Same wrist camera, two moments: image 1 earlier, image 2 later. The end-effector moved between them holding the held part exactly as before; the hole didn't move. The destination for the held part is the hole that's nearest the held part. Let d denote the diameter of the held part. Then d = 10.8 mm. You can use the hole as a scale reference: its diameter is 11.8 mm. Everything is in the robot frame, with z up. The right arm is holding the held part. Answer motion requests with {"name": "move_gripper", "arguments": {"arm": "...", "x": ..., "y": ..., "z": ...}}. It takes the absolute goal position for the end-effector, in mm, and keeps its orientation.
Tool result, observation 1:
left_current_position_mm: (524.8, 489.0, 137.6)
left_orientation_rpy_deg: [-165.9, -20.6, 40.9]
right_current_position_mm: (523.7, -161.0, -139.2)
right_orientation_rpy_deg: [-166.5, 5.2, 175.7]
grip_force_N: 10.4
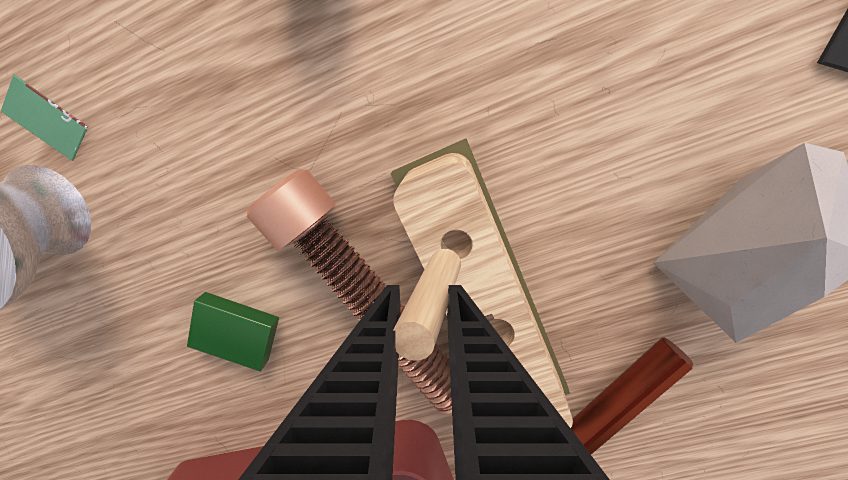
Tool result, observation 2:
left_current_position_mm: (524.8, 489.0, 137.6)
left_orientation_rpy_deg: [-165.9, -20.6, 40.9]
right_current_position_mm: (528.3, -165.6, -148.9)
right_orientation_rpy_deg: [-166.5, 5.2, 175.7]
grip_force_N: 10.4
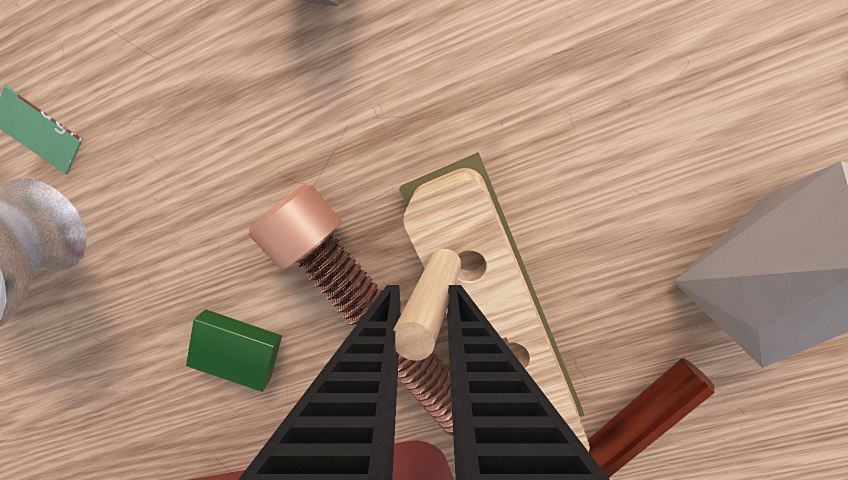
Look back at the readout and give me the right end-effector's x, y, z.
(528.3, -165.6, -148.9)
